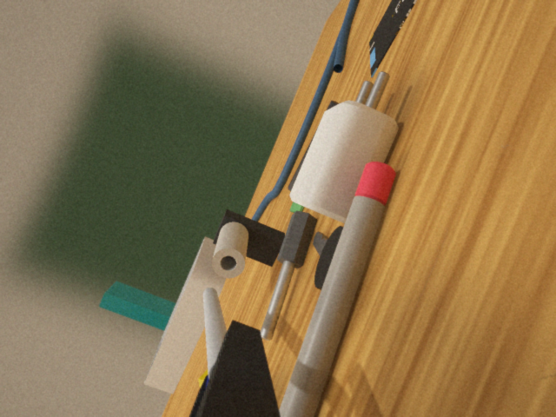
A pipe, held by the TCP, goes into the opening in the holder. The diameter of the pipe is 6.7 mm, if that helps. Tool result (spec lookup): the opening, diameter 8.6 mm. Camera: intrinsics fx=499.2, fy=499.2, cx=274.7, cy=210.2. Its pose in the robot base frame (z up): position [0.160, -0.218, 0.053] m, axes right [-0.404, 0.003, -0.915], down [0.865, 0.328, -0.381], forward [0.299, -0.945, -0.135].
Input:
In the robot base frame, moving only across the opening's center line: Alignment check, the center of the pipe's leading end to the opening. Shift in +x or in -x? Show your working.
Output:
Move right ≈ 5.4 mm, along [-0.18, 0.00, -0.98]
Move away from the camera ≈ -0.6 mm, along [0.98, 0.00, -0.18]
x: 5.4 × -0.18 + -0.6 × 0.98 = -1.6 mm
So: -x
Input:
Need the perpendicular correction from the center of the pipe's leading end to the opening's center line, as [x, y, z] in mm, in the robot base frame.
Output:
[-1.5, 0.0, -5.2]
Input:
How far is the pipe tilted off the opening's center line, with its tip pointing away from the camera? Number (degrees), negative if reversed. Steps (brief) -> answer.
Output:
Tip at [210, 294]
50 mm back along its center line: [213, 315]
If it were straight, that would be at [194, 360]
The difference has a component of 42.2 px towards the camera
At about 2.34 px/mm, that's 42.2 / 2.34 = 18.0 mm
Its tail end leans asin(18.0 / 50) = 21° that way, so its tip points away from the camera
So: 21
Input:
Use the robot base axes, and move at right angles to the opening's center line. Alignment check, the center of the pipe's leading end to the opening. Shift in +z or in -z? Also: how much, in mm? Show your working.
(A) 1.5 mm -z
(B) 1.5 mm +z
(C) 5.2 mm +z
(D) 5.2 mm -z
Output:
Move right ≈ 5.4 mm, along [-0.18, 0.00, -0.98]
Move away from the camera ≈ -0.6 mm, along [0.98, 0.00, -0.18]
z: 5.4 × -0.98 + -0.6 × -0.18 = -5.2 mm
So: D
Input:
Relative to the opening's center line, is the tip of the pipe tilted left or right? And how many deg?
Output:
4 degrees left
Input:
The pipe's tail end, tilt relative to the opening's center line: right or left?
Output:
right
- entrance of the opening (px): [228, 263]
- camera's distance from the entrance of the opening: 26.8 cm
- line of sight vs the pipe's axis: 9 degrees
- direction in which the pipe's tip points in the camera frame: [-0.15, 0.01, 0.99]
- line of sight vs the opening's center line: 26 degrees
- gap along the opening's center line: 35.2 mm
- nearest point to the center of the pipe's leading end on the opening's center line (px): [221, 295]
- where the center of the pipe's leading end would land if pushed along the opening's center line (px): [218, 262]
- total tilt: 22 degrees
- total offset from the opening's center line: 5.5 mm
